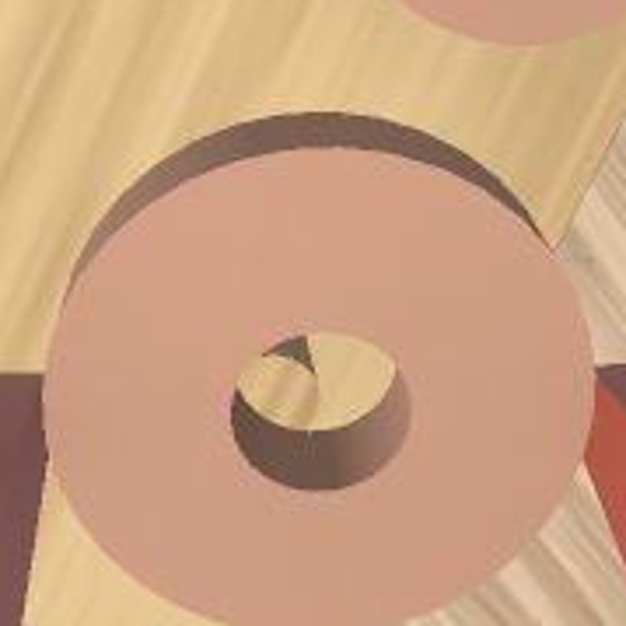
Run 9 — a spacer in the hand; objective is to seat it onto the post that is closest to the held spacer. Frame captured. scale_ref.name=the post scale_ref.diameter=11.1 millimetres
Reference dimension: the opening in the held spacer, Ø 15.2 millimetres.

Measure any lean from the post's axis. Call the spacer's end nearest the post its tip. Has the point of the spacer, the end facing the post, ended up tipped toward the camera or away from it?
Toward the camera
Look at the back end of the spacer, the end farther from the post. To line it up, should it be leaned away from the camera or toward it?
Toward it
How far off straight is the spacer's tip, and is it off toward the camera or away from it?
3°, toward the camera
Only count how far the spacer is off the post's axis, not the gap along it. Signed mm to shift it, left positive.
5.1 mm
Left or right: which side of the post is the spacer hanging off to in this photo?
right
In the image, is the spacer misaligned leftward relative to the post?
No
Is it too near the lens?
Yes
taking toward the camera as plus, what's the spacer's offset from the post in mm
+16.6 mm
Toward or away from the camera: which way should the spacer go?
Away from the camera
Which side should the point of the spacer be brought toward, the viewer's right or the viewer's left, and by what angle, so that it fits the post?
The viewer's left, 3°
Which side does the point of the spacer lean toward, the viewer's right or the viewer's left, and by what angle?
The viewer's right, 3°
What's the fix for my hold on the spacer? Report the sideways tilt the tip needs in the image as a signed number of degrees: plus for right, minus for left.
-3°
